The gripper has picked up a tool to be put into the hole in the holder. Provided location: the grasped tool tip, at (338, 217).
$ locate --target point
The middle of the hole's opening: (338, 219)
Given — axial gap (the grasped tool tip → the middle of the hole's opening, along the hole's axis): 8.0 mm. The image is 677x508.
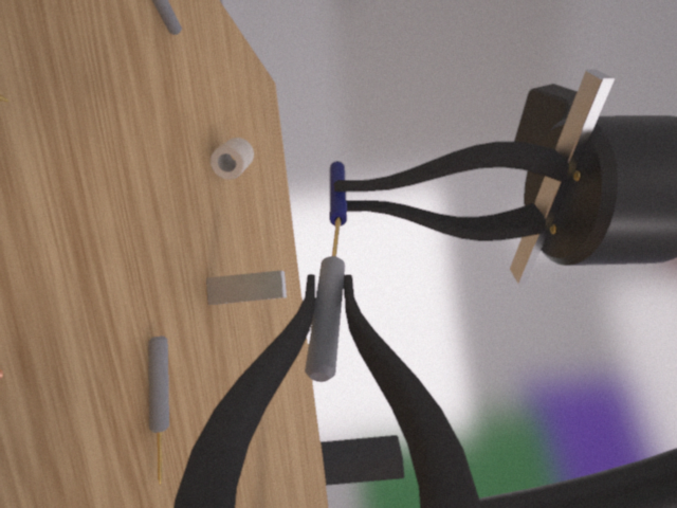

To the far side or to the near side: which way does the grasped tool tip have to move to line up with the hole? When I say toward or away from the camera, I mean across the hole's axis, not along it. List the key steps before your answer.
Tip at (338, 217), hole at (338, 219)
Gap along the axis ≈ 8.0 mm
Pushed straight in, it lands at (338, 208)
Its miss has a component of 11.7 px to the near side
Scale that way ≈ 1.68 px/mm
Offset = 11.7 / 1.68 = 7.0 mm
=> Far side

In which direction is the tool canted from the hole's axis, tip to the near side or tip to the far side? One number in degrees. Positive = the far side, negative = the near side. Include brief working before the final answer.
If it were straight, the tool would be seen about 35° from end-on
It's seen about 40° from end-on
Its tail end leans 40 - 35 = 5° to the far side, so its tip points to the near side
=> -5

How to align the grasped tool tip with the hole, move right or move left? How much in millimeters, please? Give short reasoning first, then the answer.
Tip at (338, 217), hole at (338, 219)
Gap along the axis ≈ 8.0 mm
Pushed straight in, it lands at (338, 208)
Its miss has a component of 0.4 px right
Scale that way ≈ 2.02 px/mm
Offset = 0.4 / 2.02 = 0.2 mm
=> 0.2 mm left

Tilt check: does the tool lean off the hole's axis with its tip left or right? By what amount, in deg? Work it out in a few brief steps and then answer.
Tip at (338, 217)
50 mm back along its center line: (328, 300)
If it were straight, that would be at (340, 292)
The difference has a component of 11.6 px left
At about 2.59 px/mm, that's 11.6 / 2.59 = 4.5 mm
Its tail end leans asin(4.5 / 50) = 5° that way, so its tip points right
=> 5° right
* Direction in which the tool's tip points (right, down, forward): [0.08, -0.71, 0.70]
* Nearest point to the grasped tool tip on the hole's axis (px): (338, 229)
